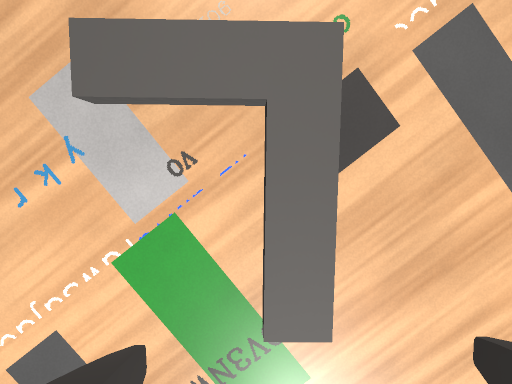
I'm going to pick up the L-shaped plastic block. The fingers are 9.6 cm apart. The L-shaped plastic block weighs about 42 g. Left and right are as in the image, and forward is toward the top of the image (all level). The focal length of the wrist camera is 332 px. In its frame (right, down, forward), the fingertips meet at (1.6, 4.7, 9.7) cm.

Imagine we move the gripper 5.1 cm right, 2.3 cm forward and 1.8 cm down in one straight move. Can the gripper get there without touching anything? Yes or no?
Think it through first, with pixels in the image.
Path of the gripper's tip: (310, 353) to (450, 258)
Height above the table: 2.3 cm to 0.5 cm
After 4.0 cm, a finger hits the L-shaped plastic block at (264, 307).
Answer: No
